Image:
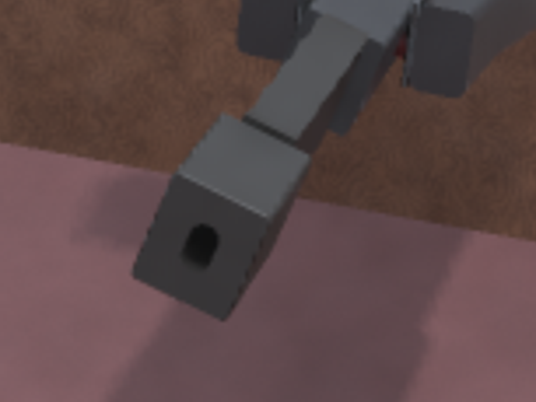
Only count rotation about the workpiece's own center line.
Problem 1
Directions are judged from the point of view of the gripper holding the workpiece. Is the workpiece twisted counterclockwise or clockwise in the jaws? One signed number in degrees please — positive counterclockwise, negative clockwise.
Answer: 15.5
